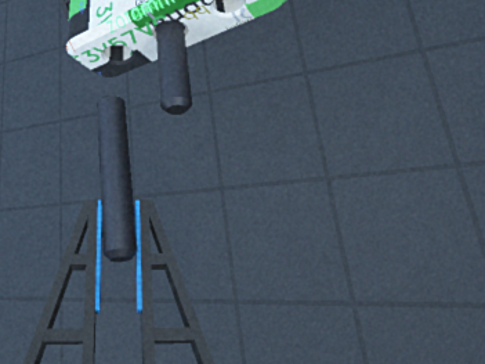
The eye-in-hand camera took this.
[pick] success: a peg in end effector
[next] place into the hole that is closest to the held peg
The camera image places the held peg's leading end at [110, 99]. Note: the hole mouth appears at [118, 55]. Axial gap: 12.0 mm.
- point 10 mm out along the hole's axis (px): [118, 87]
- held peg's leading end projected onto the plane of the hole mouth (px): [111, 59]
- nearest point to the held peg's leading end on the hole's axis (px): [118, 95]
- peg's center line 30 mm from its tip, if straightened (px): [109, 224]
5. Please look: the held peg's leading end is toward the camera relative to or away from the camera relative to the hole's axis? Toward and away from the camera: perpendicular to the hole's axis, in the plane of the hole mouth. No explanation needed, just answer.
away
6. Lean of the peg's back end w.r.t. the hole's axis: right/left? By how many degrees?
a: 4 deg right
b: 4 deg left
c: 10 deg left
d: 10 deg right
a
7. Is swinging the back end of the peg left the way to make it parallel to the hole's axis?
yes
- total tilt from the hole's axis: 4 deg
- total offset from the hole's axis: 2.7 mm
